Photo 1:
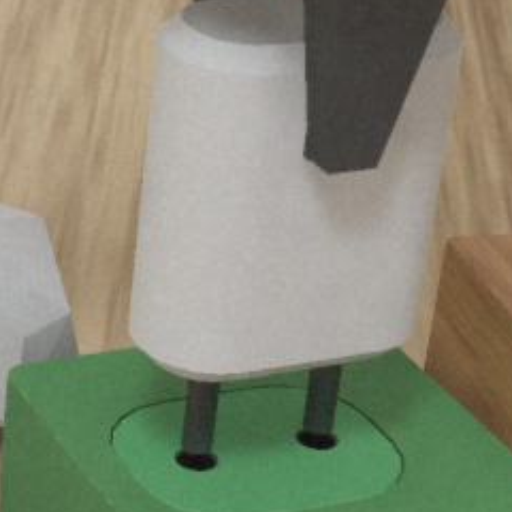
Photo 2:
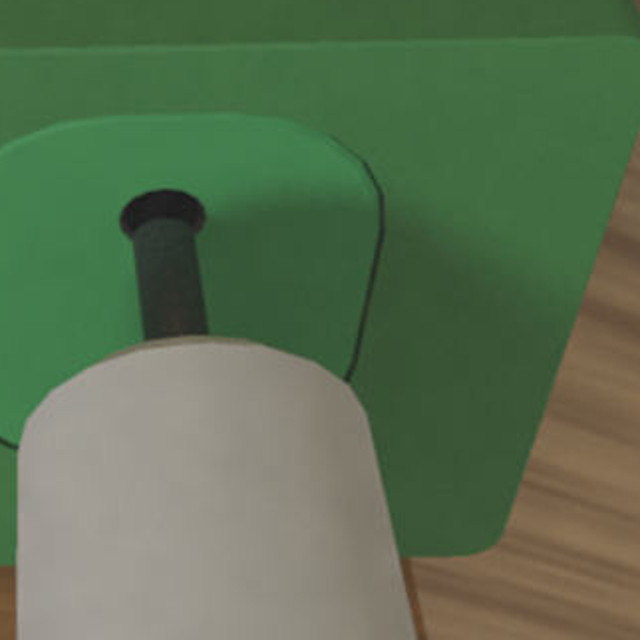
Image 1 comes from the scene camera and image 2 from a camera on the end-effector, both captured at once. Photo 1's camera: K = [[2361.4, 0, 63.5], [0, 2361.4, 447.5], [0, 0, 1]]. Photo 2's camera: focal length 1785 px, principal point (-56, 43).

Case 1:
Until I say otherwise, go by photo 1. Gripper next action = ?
It's lined up and straight, so push it straight in.
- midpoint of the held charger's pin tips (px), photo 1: (257, 439)
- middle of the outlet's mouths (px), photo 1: (257, 448)
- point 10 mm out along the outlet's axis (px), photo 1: (265, 386)
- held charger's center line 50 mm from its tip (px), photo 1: (302, 104)
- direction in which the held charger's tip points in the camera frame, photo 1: [-0.07, 0.85, 0.52]
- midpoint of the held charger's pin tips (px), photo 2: (155, 321)
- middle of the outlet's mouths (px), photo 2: (154, 305)
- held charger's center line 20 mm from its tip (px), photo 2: (184, 564)
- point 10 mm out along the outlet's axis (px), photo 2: (168, 417)
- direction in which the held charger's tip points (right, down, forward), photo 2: [-0.01, -0.67, 0.74]
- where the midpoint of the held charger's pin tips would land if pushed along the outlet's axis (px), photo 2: (152, 302)
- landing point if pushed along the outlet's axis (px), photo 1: (255, 449)
